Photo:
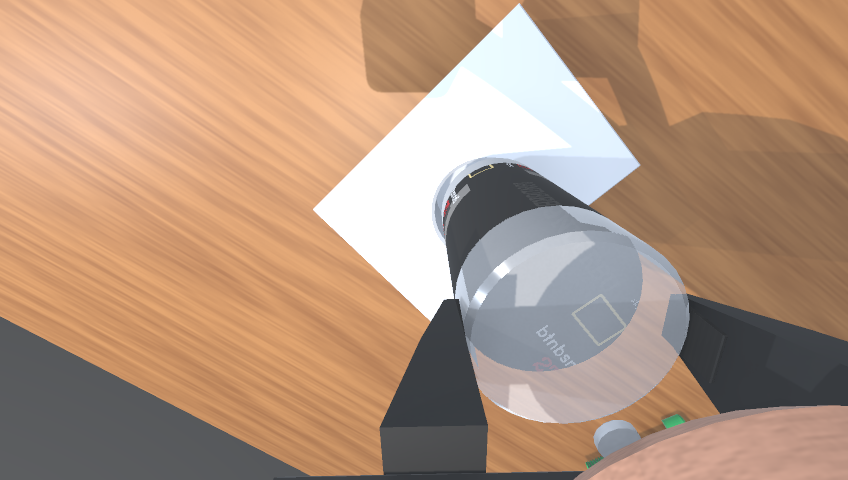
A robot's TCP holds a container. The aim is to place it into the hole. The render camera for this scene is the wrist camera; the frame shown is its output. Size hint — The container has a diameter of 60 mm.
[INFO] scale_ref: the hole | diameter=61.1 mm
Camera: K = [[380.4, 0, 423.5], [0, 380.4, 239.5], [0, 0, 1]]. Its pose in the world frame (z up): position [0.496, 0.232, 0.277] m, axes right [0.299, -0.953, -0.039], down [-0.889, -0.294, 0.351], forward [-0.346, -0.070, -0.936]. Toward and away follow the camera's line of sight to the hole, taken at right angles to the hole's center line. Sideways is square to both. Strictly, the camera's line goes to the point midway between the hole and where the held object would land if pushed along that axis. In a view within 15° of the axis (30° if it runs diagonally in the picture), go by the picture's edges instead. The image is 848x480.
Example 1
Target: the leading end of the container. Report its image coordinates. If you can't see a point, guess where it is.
[494, 211]
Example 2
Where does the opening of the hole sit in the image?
[485, 212]
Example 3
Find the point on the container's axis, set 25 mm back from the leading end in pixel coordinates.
[503, 224]
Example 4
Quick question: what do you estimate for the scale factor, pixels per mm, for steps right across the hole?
1.7
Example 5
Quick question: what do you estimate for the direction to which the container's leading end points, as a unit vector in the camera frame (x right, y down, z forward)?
[0.00, -0.35, 0.94]
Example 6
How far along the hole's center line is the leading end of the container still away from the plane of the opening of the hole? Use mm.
12.5 mm
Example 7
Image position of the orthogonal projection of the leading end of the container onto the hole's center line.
[487, 218]
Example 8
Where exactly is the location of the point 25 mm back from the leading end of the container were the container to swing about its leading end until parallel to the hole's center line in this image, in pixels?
[500, 224]
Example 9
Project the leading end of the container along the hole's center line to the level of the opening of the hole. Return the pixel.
[491, 205]
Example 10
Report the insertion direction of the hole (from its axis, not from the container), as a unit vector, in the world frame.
[0.00, 0.00, -1.00]
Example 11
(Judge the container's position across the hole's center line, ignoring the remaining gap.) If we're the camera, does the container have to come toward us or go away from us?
away from us
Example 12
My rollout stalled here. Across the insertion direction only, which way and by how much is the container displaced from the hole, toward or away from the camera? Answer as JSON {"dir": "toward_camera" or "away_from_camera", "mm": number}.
{"dir": "toward_camera", "mm": 2.4}
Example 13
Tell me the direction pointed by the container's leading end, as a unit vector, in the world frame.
[-0.02, 0.04, -1.00]
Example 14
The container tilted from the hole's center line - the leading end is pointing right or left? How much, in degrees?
2° left
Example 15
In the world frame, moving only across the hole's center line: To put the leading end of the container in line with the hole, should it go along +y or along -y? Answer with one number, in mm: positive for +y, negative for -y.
2.0
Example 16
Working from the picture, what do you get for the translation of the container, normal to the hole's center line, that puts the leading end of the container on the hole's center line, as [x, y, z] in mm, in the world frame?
[-5.1, 2.0, 0.0]
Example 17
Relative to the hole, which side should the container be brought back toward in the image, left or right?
Left
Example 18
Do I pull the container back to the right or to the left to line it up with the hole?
left
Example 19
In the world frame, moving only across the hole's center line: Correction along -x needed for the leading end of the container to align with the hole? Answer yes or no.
Yes
